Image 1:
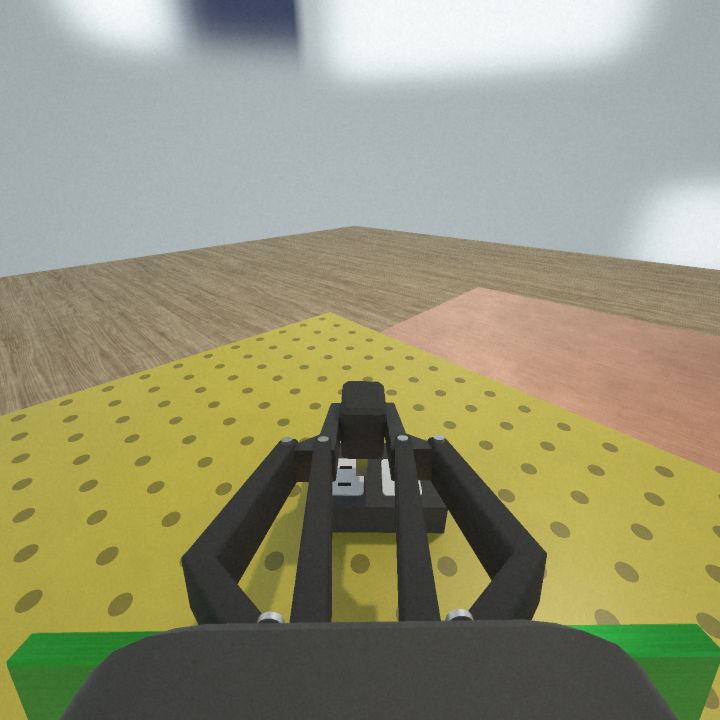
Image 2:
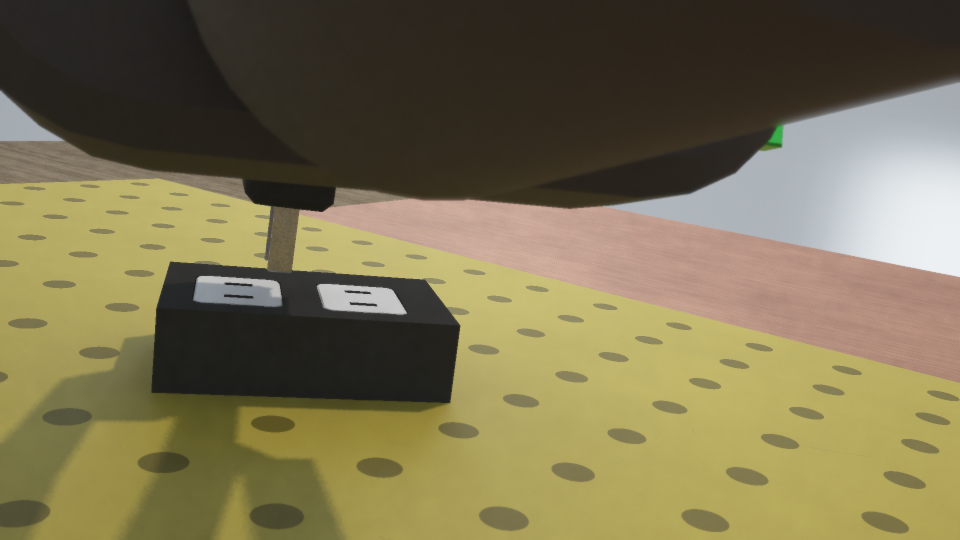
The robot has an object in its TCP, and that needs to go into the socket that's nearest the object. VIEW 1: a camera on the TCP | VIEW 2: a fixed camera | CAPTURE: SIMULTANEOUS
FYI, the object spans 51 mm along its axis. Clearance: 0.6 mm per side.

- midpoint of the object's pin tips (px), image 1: (361, 466)
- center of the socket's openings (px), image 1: (345, 475)
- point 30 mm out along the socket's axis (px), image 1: (343, 436)
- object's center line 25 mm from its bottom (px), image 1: (362, 433)
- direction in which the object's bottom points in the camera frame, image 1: [-0.03, 0.88, 0.47]
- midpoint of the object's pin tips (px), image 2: (277, 266)
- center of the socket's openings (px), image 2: (238, 290)
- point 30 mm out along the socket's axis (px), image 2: (247, 179)
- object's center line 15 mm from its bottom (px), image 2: (284, 212)
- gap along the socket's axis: 7.3 mm
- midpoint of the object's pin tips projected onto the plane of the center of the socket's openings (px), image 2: (275, 292)
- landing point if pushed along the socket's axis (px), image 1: (361, 475)
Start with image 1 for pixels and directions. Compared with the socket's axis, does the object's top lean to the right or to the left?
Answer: right
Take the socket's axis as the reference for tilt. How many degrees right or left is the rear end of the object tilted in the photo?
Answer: 2° right.
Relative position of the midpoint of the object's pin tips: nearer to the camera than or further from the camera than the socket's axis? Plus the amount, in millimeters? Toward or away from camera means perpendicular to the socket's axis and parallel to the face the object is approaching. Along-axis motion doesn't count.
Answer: 0.6 mm nearer
